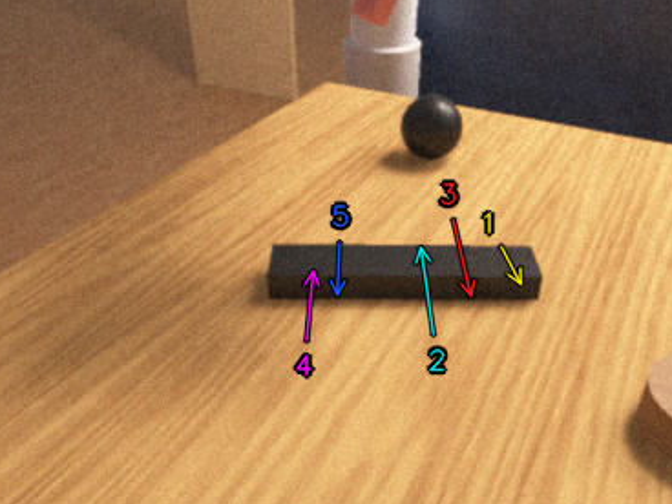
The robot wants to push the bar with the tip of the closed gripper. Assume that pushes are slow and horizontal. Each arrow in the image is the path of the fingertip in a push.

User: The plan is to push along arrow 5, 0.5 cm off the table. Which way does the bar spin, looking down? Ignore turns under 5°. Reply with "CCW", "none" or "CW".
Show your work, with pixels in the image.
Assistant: The push goes from (339, 242) to (337, 294).
In the image, it goes mostly down.
The center of mass is at (404, 271). Projected to the push's height, it's at (403, 276).
The push's line passes left of the center of mass.
Pushing down, left of the center of mass, turns it counterclockwise.
Answer: CCW
